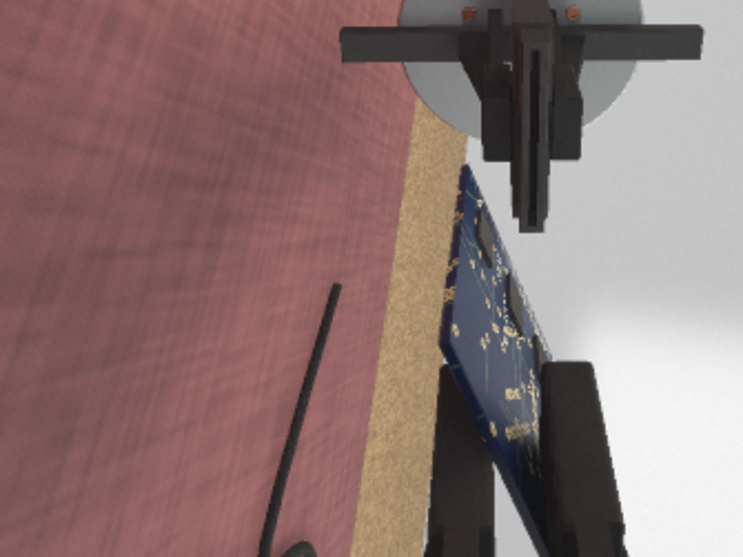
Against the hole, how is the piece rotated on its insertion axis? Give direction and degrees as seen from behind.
Anticlockwise 22°
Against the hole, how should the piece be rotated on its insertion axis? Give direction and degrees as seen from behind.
Clockwise 22°
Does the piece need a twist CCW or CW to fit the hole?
It needs a 22° twist CW.
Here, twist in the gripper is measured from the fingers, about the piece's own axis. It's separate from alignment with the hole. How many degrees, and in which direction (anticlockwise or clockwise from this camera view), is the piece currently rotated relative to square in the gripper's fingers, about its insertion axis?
21°, anticlockwise
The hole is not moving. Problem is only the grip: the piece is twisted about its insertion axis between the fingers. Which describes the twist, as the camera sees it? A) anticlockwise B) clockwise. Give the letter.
A
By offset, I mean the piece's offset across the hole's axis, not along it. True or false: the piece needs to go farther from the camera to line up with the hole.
False
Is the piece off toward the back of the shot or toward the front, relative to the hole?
Toward the back
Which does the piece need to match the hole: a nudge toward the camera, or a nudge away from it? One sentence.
It needs a nudge toward the camera.
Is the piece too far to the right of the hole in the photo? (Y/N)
N
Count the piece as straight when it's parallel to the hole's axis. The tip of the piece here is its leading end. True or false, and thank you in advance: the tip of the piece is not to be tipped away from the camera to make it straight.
True
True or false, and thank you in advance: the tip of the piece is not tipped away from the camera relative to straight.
False
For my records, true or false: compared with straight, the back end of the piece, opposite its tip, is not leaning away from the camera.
True
